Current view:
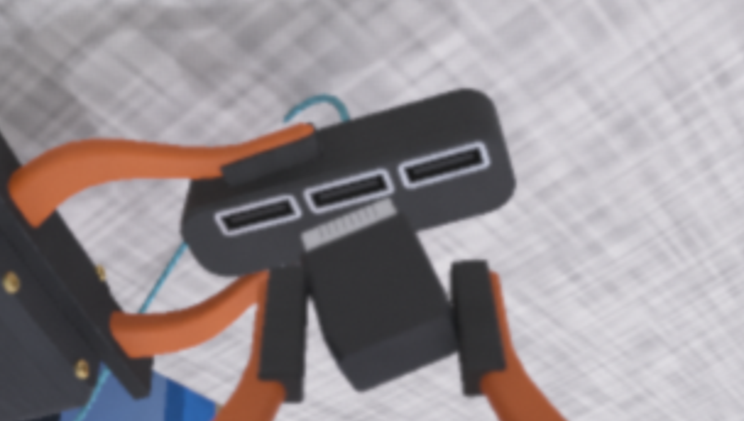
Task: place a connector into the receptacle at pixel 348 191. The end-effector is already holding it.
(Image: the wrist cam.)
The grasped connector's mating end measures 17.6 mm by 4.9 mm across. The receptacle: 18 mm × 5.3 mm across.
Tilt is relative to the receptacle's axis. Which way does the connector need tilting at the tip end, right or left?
Right
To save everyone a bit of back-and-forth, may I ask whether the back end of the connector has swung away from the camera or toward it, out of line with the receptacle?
Toward
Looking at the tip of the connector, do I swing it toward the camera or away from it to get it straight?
Toward
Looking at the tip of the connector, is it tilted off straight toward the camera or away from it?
Away
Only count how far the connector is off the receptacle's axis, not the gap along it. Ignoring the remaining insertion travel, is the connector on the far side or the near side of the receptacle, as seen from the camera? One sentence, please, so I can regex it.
It is on the near side.
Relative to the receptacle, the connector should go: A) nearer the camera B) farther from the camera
B
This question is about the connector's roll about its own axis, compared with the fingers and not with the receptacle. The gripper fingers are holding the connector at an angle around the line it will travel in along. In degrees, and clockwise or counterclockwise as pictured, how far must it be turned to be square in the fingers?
16 degrees, clockwise
